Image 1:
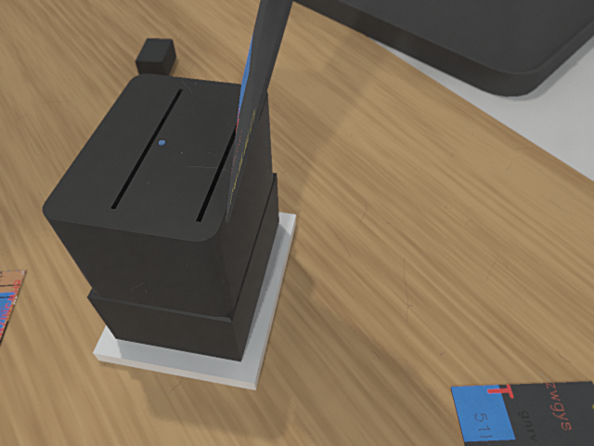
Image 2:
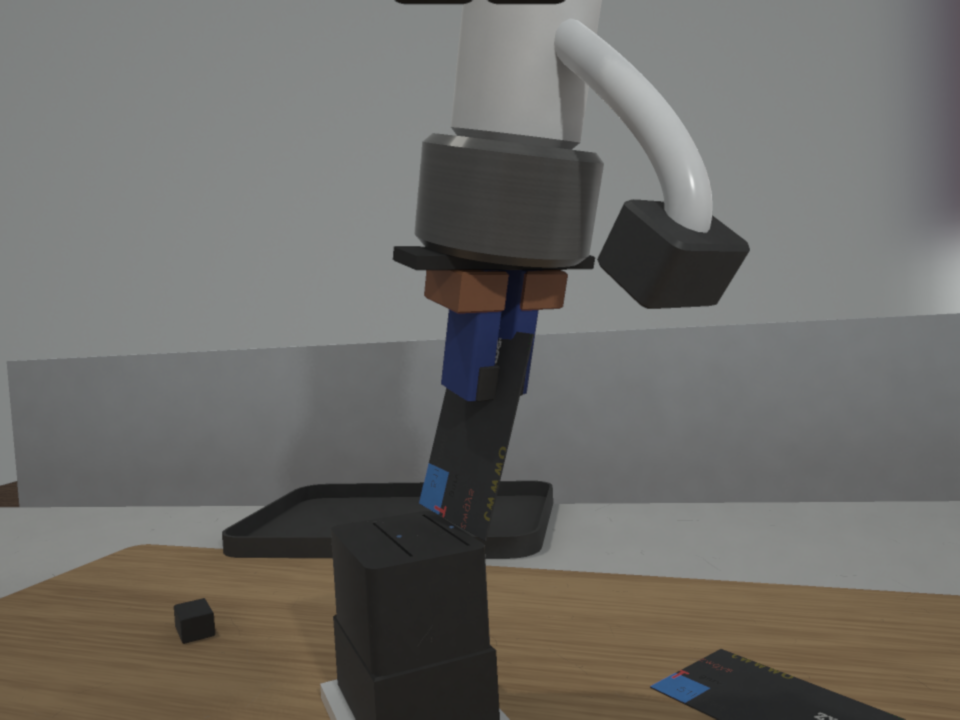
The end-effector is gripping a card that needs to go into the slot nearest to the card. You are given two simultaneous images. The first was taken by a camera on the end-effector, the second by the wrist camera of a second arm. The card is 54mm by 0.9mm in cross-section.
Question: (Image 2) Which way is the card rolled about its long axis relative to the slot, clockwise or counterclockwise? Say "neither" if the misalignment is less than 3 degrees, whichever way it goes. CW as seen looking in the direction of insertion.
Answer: counterclockwise
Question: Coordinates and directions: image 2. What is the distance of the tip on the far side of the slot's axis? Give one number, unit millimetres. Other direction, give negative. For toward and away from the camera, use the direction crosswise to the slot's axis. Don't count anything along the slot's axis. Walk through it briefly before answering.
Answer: Image 2: tip at (450, 521), slot at (444, 528)
Image 1: tip at (235, 145), slot at (227, 151)
Let g be the gap along the axis, d the offset away from image 2's camera, and s the offset to the right in image 2
s ≈ 2.8 mm
In image 2 it looks 3.1 mm out along the axis: 0.96 g + 0.28 d = 3.1
In image 1 it looks 2.8 mm across the axis (right is positive): 0.68 d + 0.74 s = 2.8
Solving: g = 2.9 mm, d = 1.1 mm
Answer: +1.1
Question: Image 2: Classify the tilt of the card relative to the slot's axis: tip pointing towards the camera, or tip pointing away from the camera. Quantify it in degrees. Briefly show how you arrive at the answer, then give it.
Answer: If it were straight, the card would be seen about 74° from end-on
It's seen about 78° from end-on
Its rear end leans 78 - 74 = 4° away from the camera, so its tip points towards the camera
Answer: towards, 4 degrees
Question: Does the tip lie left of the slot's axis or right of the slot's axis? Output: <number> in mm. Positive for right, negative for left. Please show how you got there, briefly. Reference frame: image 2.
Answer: Tip at (450, 521), slot at (444, 528)
Gap along the axis ≈ 3.0 mm
Pushed straight in, it lands at (450, 527)
Its miss has a component of 6.6 px right
Scale that way ≈ 2.31 px/mm
Offset = 6.6 / 2.31 = 2.9 mm
Answer: +2.9
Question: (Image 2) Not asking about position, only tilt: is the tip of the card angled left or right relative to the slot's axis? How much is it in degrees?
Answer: left, 16 degrees
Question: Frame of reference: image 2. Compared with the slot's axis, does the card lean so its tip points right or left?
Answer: left
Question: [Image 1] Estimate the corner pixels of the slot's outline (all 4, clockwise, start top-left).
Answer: (246, 98), (251, 98), (201, 219), (196, 218)
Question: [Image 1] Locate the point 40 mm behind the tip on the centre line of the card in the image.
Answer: (265, 27)
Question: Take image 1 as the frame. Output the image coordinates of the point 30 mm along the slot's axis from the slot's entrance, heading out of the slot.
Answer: (212, 61)
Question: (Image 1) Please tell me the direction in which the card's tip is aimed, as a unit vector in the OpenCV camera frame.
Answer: [-0.27, 0.52, 0.81]
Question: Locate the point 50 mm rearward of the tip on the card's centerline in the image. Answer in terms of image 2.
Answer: (476, 408)
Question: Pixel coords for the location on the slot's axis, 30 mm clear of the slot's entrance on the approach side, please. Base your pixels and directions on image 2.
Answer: (440, 460)
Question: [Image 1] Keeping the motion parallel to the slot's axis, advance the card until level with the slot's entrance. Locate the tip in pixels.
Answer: (236, 153)
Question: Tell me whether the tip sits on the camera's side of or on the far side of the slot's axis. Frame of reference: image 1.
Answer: camera's side
